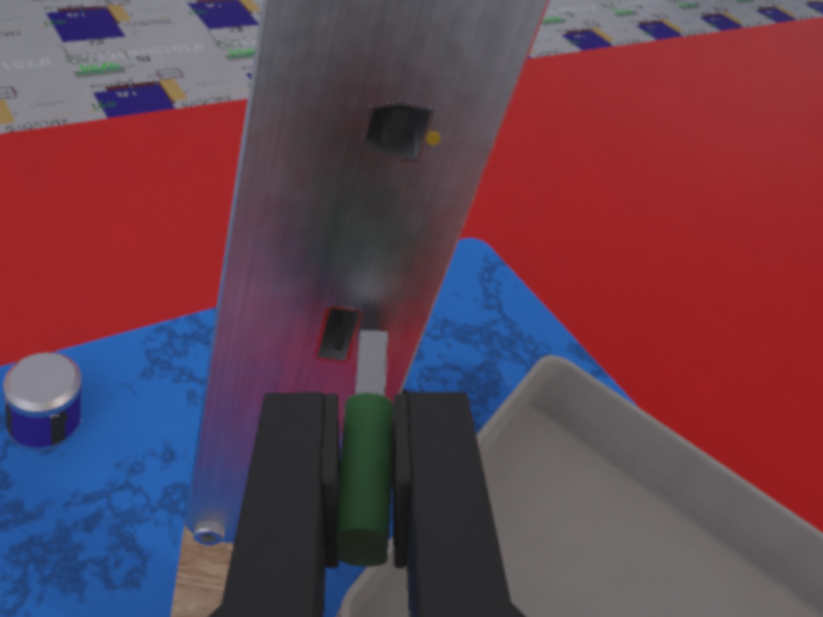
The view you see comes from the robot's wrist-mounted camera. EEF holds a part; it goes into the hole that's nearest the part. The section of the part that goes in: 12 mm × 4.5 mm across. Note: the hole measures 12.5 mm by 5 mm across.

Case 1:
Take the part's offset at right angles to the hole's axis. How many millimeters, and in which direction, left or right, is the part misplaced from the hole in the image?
6.0 mm, right
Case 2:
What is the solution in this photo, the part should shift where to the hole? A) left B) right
A
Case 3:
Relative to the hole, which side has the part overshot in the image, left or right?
Right
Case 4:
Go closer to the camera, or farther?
Closer.
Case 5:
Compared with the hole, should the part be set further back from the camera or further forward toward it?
Further forward
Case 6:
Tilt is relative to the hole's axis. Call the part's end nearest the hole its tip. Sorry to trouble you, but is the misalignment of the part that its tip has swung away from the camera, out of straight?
No
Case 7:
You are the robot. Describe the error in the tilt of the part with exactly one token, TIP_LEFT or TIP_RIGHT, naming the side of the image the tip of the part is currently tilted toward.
TIP_RIGHT
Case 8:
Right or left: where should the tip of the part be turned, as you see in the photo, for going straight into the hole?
left
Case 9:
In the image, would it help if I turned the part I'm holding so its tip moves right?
No
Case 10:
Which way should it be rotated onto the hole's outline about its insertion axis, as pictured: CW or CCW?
CW
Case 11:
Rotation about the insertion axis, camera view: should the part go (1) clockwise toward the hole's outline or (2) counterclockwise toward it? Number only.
1
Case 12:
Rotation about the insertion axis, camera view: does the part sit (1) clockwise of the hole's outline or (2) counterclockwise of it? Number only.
2
